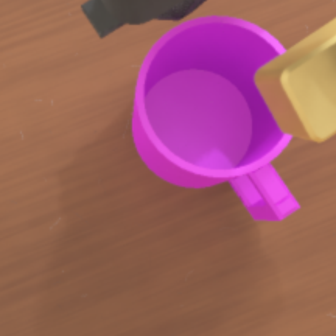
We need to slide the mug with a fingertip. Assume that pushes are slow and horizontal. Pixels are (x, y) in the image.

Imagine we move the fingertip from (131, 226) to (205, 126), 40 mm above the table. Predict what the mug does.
It slides along with almost no turn.
